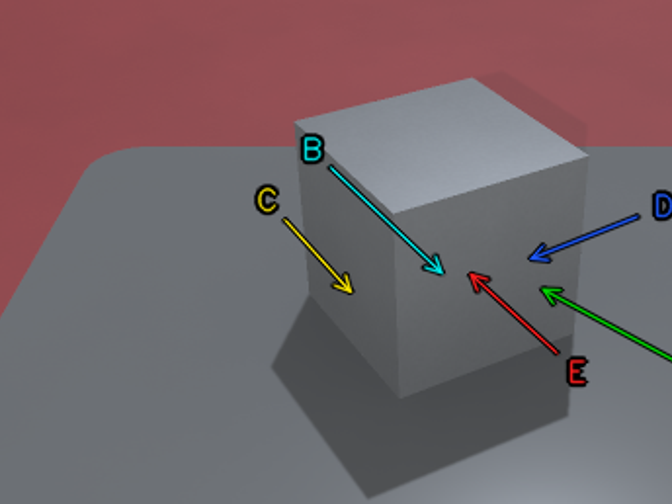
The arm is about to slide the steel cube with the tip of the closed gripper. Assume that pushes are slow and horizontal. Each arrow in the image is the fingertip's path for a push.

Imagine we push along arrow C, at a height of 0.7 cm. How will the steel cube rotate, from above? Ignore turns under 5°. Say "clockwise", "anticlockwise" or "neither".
anticlockwise
